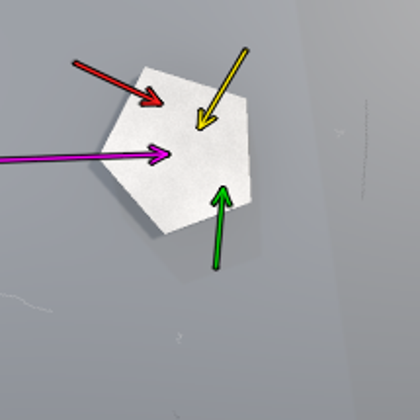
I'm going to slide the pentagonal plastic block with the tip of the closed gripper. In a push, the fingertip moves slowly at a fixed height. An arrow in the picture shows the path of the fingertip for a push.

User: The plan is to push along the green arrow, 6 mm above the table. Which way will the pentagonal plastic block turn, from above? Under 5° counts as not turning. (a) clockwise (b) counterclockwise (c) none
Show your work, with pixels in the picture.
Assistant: The push goes from [215, 267] to [223, 188].
In the picture, it goes mostly up.
The center of mass is at [183, 153].
The push's line passes right of the center of mass.
Pushing up, right of the center of mass, turns it counterclockwise.
Answer: b
